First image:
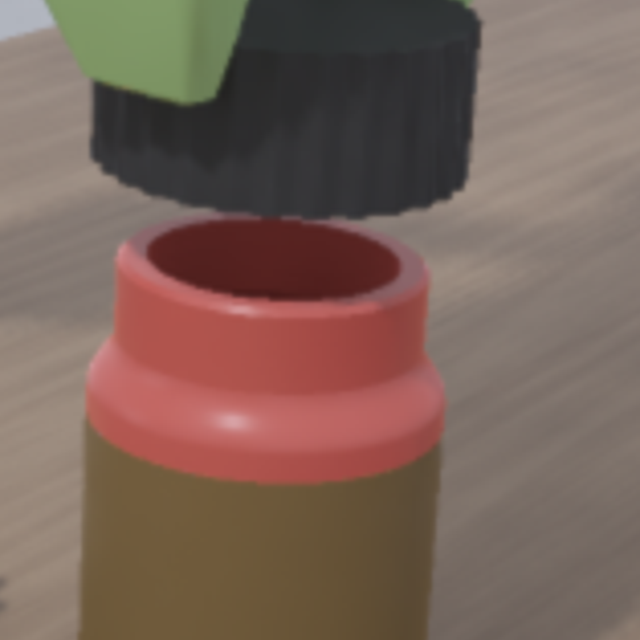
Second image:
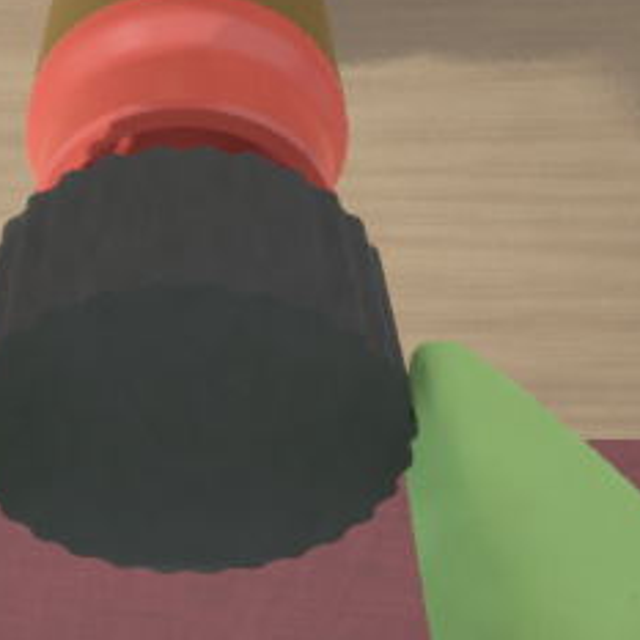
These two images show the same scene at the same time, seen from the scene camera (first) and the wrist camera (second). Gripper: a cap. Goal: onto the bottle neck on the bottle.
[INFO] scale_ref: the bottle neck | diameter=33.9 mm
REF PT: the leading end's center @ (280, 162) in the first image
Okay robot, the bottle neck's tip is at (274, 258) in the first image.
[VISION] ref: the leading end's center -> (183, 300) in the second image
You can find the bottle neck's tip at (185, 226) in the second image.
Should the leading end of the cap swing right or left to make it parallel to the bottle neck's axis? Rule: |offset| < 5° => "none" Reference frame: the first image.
none
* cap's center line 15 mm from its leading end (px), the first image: (288, 24)
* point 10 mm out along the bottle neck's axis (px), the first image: (279, 169)
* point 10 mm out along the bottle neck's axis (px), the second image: (184, 294)
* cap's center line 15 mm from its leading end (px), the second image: (184, 426)
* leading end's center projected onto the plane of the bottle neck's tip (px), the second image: (184, 227)
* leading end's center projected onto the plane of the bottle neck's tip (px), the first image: (274, 258)
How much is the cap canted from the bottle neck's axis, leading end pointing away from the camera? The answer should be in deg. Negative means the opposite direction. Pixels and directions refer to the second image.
0
